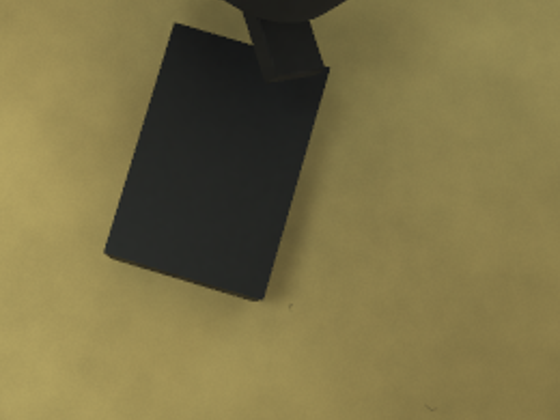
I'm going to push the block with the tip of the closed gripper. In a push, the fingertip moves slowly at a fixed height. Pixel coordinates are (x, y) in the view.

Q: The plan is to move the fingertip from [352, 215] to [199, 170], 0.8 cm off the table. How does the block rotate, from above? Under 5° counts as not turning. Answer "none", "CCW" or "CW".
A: none
